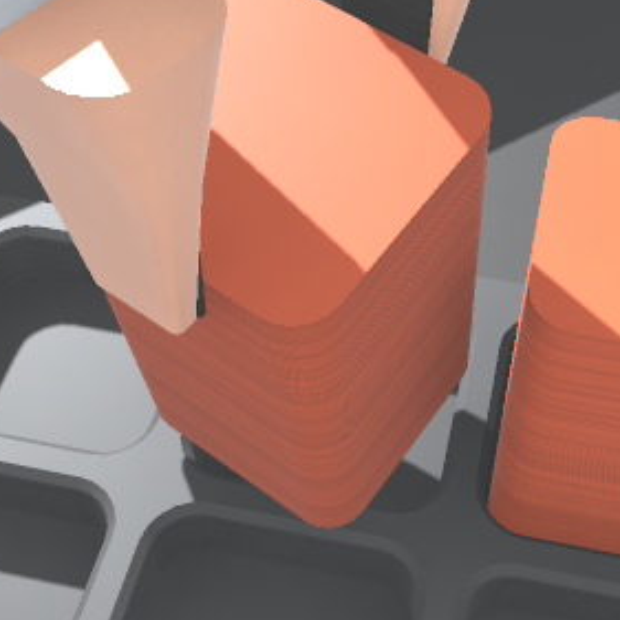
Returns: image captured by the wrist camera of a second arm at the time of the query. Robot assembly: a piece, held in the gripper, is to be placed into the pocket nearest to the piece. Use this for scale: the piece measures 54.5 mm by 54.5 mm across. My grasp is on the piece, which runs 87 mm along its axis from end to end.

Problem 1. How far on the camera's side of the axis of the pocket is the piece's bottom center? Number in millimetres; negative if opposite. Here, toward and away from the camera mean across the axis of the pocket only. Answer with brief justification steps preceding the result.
Bottom at (313, 377), pocket at (334, 381)
Gap along the axis ≈ 12.0 mm
Pushed straight in, it lands at (314, 406)
Its miss has a component of 24.8 px closer to the camera
Scale that way ≈ 3.59 px/mm
Offset = 24.8 / 3.59 = 6.9 mm
Answer: 6.9
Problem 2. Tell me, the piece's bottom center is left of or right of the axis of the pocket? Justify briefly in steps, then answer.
Bottom at (313, 377), pocket at (334, 381)
Gap along the axis ≈ 12.0 mm
Pushed straight in, it lands at (314, 406)
Its miss has a component of 20.4 px left
Scale that way ≈ 4.31 px/mm
Offset = 20.4 / 4.31 = 4.7 mm
Answer: Left
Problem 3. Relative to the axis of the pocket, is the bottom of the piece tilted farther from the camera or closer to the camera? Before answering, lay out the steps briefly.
If it were straight, the piece would be seen about 35° from end-on
It's seen about 26° from end-on
Its top leans 35 - 26 = 9° closer to the camera, so its bottom points farther from the camera
Answer: Farther
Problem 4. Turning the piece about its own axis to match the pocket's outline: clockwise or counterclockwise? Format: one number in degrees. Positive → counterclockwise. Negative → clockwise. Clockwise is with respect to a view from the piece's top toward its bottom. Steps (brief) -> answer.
Across its bottom, its midline runs from (235, 472) to (384, 290)
Matched to the pocket, that would run from (282, 492) to (340, 274)
So it's rolled about 24° clockwise
Answer: 24
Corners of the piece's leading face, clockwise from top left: (291, 234), (483, 349), (338, 544), (139, 405)
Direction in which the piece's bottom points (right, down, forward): [0.02, 0.53, 0.85]
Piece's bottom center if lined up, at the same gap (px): (333, 351)
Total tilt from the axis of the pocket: 9 degrees
